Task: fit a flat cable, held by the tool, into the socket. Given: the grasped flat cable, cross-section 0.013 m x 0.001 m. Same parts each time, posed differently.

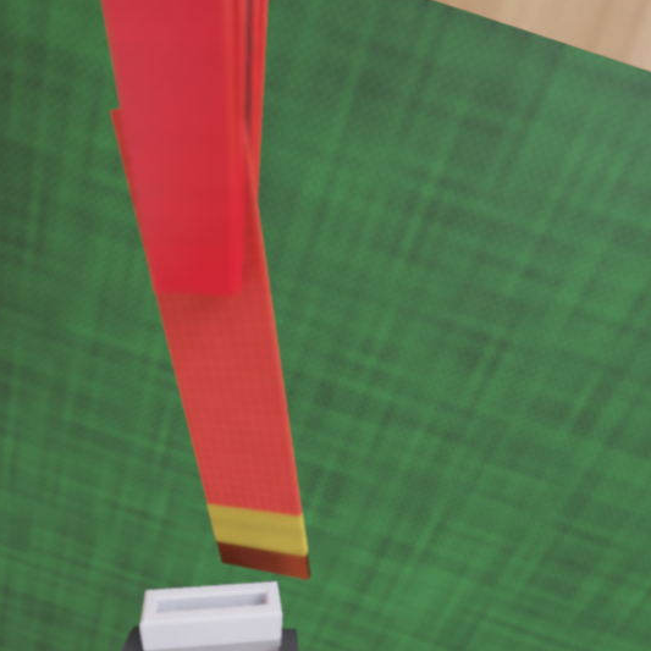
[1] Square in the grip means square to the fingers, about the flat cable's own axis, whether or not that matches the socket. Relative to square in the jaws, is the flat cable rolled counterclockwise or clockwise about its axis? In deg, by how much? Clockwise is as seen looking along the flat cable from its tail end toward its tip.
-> clockwise, 17.1°
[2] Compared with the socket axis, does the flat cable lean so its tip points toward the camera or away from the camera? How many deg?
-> toward, 4.3°
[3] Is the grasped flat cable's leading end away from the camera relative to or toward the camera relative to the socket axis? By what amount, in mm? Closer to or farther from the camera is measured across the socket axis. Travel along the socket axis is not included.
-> away, 4 mm
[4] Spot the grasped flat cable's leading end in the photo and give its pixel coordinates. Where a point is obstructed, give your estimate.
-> (264,568)
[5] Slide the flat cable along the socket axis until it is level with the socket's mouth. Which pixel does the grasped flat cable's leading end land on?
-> (264,575)
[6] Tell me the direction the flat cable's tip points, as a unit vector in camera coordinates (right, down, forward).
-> [0.15, 0.89, 0.42]

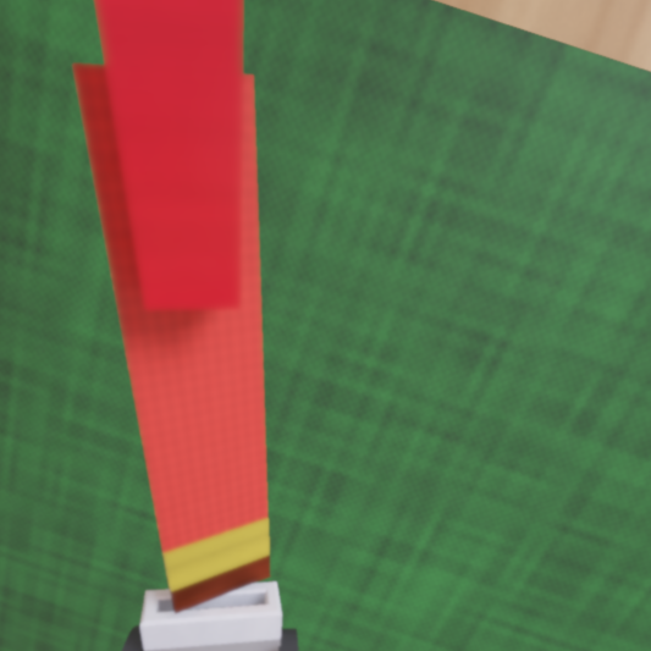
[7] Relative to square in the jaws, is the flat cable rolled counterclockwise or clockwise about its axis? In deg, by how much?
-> counterclockwise, 19.7°
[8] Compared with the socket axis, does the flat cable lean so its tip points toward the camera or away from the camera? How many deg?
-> toward, 0.5°
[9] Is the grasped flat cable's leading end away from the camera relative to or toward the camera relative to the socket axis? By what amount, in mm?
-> 0 mm
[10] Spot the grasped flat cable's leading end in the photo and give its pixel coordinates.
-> (223,592)
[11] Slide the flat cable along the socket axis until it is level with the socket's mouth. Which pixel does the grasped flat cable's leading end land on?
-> (223,597)
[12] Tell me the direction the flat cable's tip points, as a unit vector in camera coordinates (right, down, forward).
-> [0.02, 0.87, 0.48]

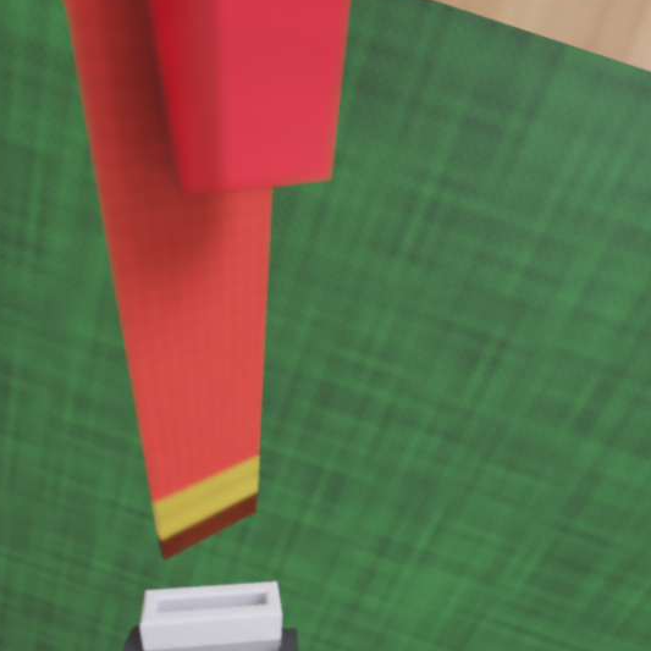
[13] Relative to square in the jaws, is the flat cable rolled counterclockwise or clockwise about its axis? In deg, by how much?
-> counterclockwise, 1.0°
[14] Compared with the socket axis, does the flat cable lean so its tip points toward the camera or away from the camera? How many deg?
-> away, 11.2°
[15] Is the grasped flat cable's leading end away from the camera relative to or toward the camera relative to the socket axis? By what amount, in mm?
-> away, 3 mm
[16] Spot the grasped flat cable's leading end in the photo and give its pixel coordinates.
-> (211,532)
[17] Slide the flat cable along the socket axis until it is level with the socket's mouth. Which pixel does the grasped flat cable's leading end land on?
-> (213,585)
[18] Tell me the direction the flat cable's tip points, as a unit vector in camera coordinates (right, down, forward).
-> [-0.05, 0.76, 0.64]

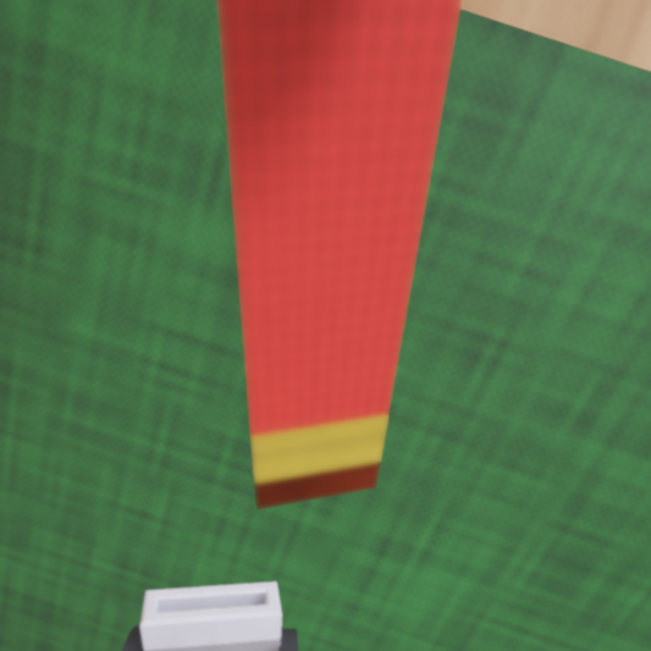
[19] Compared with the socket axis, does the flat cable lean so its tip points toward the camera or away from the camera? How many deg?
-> away, 11.4°
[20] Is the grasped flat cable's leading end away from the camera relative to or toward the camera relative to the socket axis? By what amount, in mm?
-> toward, 1 mm
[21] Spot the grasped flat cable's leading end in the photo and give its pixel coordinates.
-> (316,494)
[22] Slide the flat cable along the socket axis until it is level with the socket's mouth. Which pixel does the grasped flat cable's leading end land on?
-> (305,611)
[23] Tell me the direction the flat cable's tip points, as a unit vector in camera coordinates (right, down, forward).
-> [0.03, 0.76, 0.65]

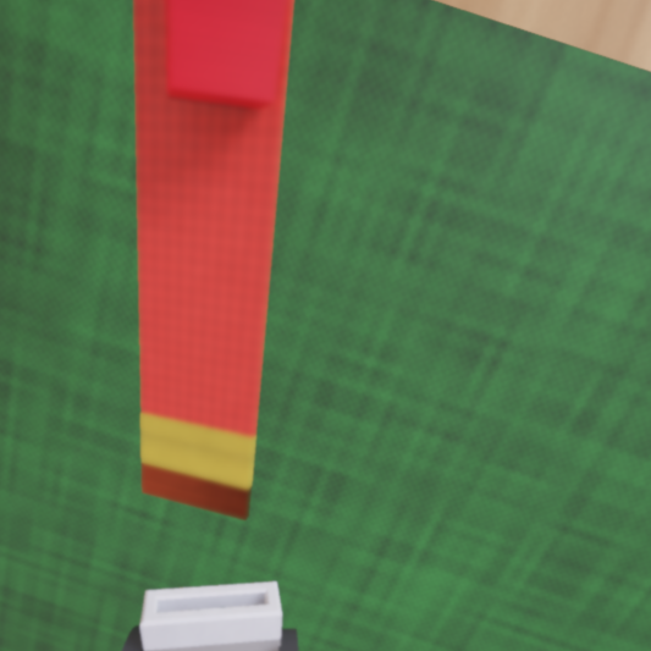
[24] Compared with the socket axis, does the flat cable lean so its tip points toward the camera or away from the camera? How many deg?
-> toward, 5.2°
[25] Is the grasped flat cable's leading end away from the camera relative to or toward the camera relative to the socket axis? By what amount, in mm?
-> away, 1 mm
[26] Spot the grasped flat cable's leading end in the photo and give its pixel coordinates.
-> (194,503)
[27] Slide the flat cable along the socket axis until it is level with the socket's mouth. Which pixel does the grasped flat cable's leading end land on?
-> (200,594)
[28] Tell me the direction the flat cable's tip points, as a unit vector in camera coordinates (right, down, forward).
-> [-0.09, 0.92, 0.39]

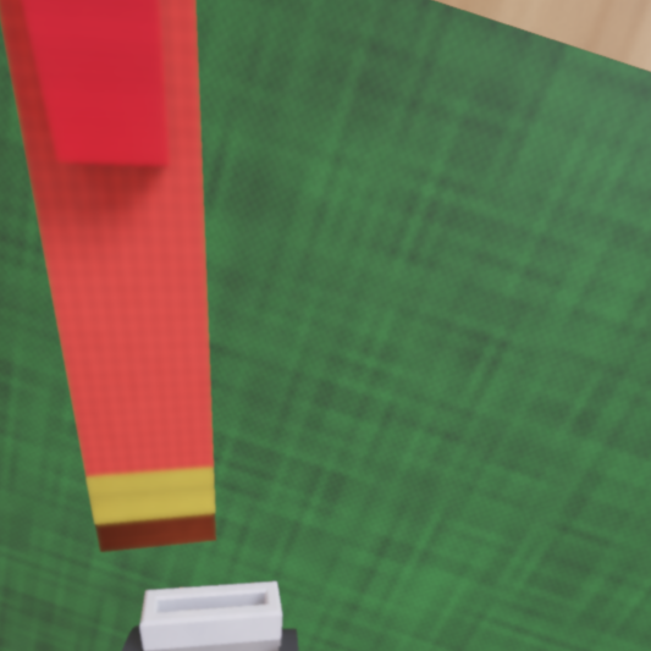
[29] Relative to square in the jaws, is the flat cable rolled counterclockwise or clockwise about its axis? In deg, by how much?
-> 0.0°
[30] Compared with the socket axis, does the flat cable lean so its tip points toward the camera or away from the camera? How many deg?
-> toward, 2.2°
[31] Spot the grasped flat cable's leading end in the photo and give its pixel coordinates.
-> (159,543)
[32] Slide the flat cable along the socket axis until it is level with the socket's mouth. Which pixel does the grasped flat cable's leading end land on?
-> (166,604)
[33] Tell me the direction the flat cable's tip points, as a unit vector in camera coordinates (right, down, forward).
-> [-0.02, 0.89, 0.45]

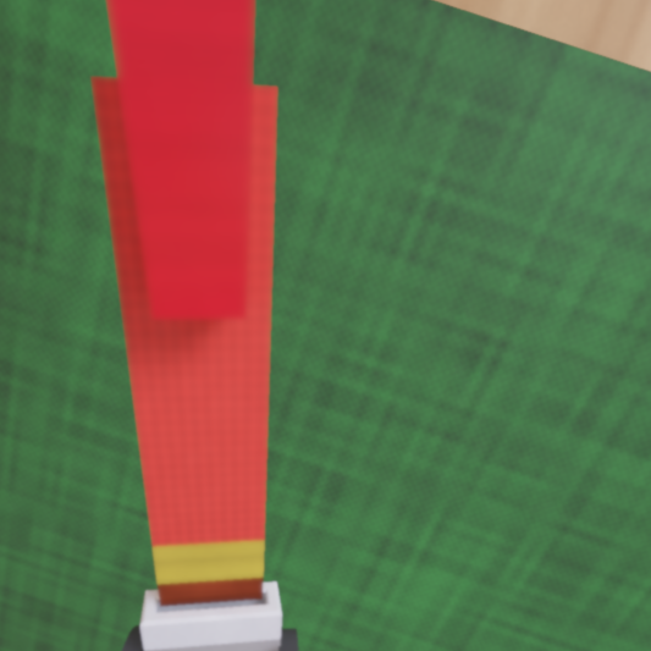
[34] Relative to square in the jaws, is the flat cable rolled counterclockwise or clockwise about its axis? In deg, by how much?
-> 0.0°
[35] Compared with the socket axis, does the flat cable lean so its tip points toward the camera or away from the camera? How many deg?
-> 0.0°
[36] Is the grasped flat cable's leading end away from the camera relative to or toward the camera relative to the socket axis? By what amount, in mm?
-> 0 mm
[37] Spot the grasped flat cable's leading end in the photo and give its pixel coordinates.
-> (212,599)
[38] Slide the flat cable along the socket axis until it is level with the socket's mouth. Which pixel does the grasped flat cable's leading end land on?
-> (212,600)
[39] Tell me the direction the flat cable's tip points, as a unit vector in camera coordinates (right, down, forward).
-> [-0.03, 0.87, 0.49]

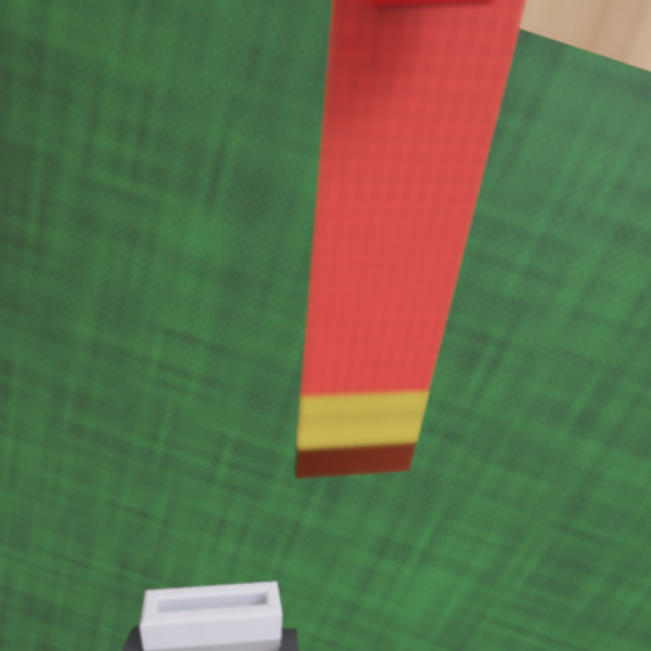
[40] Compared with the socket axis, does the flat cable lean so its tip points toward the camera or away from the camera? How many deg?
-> away, 3.5°
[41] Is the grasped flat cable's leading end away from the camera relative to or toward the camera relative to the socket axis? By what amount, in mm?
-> away, 2 mm
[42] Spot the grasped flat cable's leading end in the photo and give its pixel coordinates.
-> (352,472)
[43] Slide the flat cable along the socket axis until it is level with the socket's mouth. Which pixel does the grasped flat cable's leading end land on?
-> (335,594)
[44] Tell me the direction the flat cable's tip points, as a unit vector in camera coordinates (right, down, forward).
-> [-0.04, 0.84, 0.54]
